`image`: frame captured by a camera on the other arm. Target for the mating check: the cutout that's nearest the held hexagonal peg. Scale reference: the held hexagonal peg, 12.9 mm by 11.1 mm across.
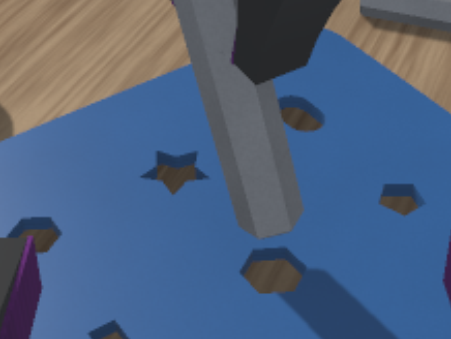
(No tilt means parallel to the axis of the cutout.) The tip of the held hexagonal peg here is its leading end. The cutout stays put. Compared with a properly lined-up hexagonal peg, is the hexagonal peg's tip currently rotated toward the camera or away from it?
The tip is rotated 10° toward the camera.

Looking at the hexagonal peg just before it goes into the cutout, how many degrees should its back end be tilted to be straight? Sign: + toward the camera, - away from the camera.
+10°

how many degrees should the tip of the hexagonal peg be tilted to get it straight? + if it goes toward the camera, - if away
-10°

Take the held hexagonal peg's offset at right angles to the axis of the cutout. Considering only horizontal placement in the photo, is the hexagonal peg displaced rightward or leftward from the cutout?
It's displaced leftward.

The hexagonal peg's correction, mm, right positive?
0.7 mm

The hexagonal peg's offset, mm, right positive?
-0.7 mm

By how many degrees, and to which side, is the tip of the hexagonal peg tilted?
14° to the right

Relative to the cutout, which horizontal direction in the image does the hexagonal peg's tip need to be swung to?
Left

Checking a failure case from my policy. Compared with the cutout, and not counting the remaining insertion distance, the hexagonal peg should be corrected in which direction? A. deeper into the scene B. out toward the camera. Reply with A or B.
B

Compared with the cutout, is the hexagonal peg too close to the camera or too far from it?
Too far
